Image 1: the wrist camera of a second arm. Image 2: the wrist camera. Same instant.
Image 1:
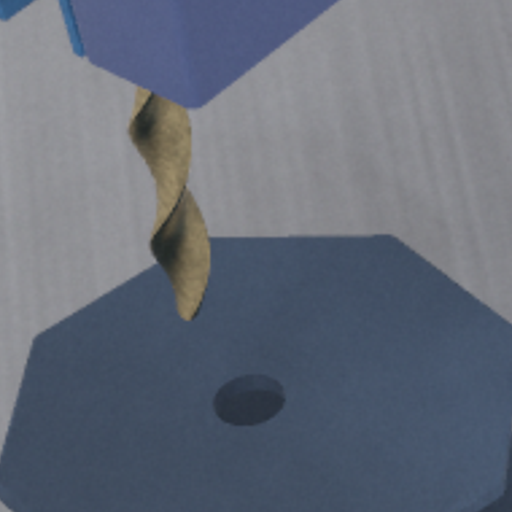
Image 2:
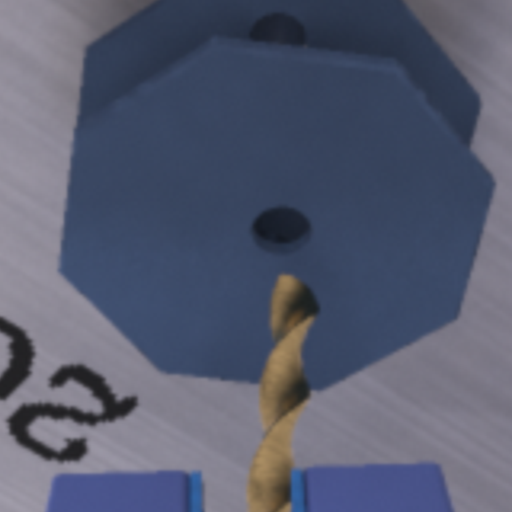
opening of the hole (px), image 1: (249, 400)
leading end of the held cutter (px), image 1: (188, 299)
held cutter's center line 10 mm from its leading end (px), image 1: (170, 192)
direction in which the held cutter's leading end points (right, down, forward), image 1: [0.02, 0.60, 0.80]
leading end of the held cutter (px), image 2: (297, 289)
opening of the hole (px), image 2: (281, 230)
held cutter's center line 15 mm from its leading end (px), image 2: (282, 415)
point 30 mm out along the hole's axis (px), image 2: (286, 475)
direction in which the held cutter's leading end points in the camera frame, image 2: [0.13, -0.60, 0.79]
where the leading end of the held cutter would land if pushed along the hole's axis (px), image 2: (294, 211)
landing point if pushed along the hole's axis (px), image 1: (217, 410)
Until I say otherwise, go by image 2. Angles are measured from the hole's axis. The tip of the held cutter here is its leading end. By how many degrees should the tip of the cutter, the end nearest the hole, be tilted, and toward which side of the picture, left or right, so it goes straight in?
5° to the left
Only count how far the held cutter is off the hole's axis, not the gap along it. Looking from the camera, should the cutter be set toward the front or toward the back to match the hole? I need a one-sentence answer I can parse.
It should be set toward the back.
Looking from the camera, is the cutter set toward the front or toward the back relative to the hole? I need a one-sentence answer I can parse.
It is set toward the front.
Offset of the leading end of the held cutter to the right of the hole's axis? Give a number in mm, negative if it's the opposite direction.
+1.2
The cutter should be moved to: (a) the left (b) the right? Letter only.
a
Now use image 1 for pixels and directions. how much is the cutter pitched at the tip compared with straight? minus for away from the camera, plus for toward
-4°
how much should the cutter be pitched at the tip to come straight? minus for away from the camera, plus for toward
+4°
